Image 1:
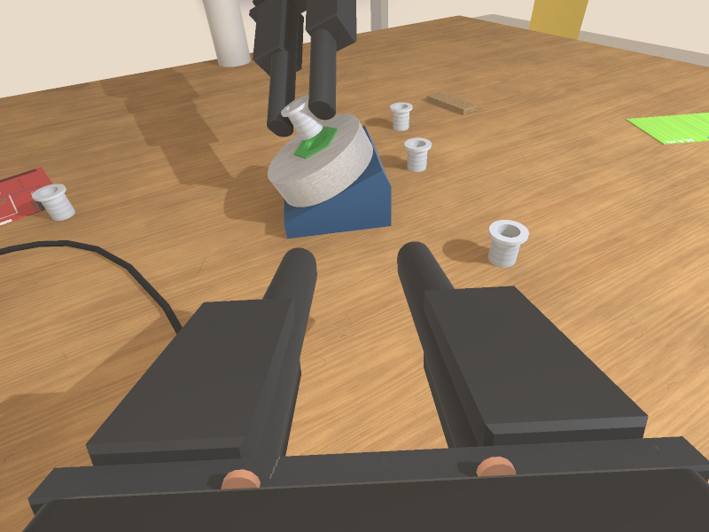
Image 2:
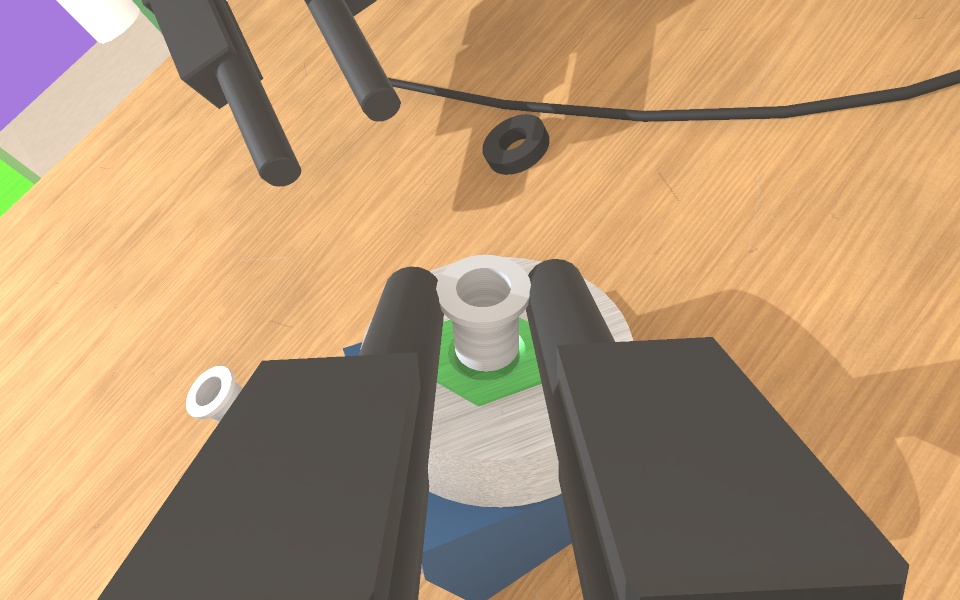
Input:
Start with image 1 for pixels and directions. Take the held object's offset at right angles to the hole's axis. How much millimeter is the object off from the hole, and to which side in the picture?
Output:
1.3 mm to the right

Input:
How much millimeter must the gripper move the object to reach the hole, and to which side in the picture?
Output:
1.3 mm to the left

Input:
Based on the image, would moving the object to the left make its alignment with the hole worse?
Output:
No

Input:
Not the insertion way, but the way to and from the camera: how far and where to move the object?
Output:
2.3 mm closer to the camera

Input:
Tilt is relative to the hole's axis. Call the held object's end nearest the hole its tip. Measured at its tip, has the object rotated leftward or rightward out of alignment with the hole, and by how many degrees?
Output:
Leftward, 1.9°

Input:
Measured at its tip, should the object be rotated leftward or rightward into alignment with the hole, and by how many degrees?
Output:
Rightward, 1.9°

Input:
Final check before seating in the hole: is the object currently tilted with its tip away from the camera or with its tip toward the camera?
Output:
It is tilted with its tip 3.0° toward the camera.
